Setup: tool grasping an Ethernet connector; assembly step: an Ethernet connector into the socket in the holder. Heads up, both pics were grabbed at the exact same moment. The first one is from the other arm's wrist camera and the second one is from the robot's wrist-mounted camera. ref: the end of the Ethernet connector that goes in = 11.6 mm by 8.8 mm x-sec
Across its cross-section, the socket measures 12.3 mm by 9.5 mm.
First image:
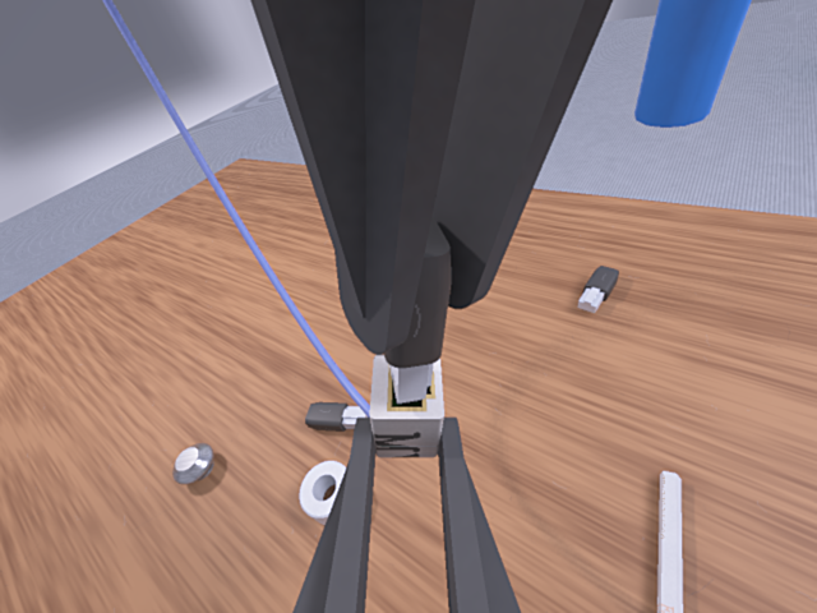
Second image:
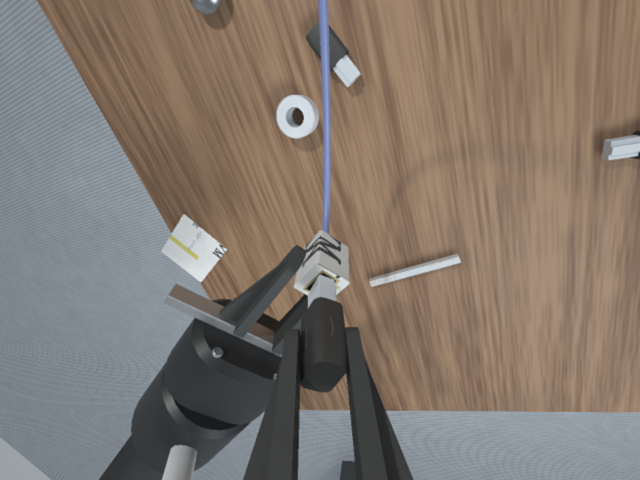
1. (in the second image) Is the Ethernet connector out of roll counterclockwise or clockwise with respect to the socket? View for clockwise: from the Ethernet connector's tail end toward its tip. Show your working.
Across its tip, its midline runs from (311, 283) to (330, 289)
Matched to the socket, that would run from (312, 281) to (329, 291)
So it's rolled about 12° counterclockwise
So: counterclockwise
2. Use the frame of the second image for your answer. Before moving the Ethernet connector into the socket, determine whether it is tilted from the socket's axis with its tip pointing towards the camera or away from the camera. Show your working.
If it were straight, the Ethernet connector would be seen about 45° from end-on
It's seen about 41° from end-on
Its tail end leans 45 - 41 = 4° towards the camera, so its tip points away from the camera
So: away
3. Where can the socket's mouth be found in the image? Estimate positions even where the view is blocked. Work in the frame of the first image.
(406, 384)
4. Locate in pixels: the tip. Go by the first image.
(406, 381)
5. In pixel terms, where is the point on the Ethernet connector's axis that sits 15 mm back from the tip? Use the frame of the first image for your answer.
(408, 338)
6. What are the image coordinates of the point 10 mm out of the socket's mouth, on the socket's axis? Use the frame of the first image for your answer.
(406, 361)
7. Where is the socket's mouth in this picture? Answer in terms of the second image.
(321, 284)
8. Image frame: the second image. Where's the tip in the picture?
(320, 286)
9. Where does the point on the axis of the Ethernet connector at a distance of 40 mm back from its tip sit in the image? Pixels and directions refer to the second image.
(323, 376)
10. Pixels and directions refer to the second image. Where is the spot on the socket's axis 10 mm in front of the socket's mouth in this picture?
(319, 303)
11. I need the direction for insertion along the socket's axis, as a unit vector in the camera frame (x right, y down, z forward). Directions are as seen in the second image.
[0.07, -0.59, 0.81]
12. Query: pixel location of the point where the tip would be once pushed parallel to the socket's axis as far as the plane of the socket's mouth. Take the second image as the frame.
(321, 284)
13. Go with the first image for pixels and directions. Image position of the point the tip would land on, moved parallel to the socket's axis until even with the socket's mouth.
(406, 384)
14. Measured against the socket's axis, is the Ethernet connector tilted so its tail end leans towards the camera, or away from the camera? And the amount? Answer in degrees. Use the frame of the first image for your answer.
away, 6°
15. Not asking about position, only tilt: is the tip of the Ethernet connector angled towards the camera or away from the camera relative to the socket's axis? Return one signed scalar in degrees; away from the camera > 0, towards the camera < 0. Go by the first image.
-6
